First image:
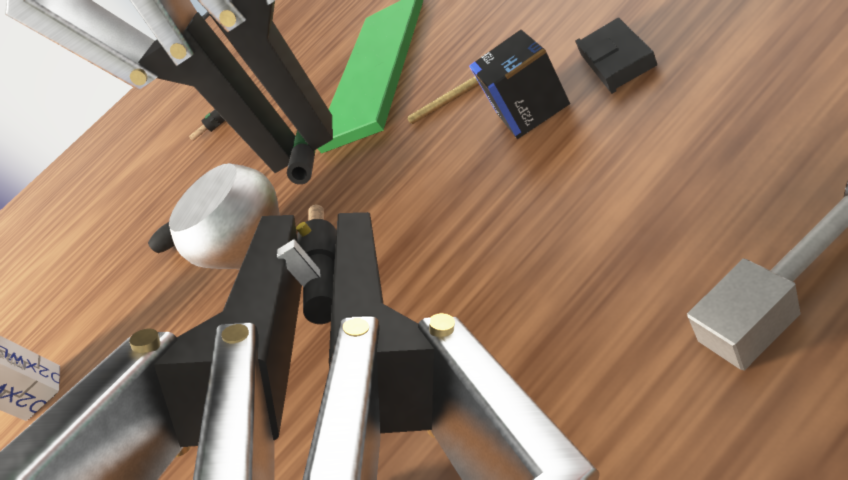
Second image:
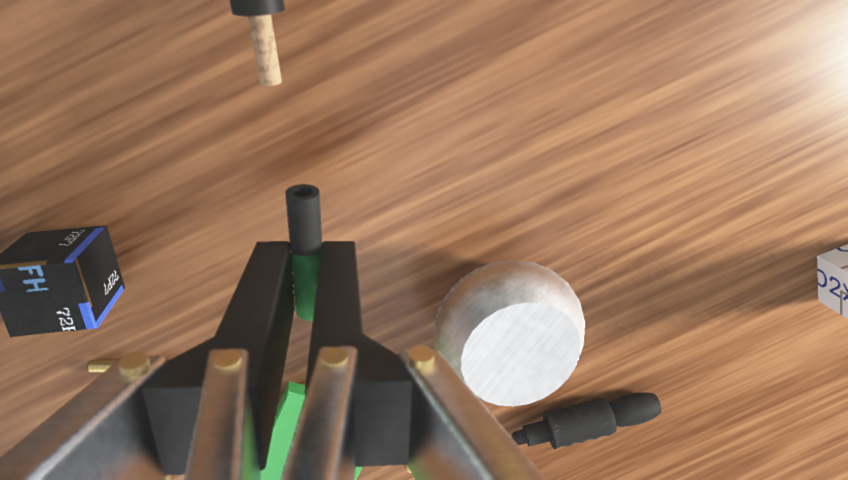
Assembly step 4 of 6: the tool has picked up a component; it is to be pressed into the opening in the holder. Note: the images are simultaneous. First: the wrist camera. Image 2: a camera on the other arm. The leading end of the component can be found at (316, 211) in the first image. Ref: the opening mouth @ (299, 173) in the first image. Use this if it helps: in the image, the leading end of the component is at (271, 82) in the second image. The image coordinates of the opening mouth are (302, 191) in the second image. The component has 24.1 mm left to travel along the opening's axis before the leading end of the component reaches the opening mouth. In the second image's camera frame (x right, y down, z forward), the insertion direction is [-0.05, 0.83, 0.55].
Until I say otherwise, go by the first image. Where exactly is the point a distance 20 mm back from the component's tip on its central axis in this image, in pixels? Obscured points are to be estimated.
(318, 246)
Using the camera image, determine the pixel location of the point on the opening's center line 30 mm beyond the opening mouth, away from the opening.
(289, 219)
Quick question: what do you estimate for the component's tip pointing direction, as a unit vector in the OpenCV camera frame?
[-0.18, -0.51, 0.84]
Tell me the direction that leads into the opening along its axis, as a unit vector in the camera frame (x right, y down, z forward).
[-0.09, -0.53, 0.84]
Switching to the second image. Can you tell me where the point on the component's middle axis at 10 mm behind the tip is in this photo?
(262, 34)
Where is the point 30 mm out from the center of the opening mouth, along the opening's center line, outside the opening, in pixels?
(293, 61)
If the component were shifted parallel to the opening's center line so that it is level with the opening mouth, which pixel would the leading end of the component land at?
(280, 183)
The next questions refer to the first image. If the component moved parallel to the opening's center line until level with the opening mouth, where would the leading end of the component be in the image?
(321, 175)
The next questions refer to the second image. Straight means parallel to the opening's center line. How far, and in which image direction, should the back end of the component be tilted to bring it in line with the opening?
4.6° to the right
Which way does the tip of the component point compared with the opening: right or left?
Right
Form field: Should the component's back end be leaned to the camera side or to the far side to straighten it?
The back end should be leaned 1.9° to the camera side.
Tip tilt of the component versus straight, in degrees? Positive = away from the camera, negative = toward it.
-1.9°
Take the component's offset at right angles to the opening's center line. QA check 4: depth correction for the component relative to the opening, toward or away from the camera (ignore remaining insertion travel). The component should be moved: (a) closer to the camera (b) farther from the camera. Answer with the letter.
a
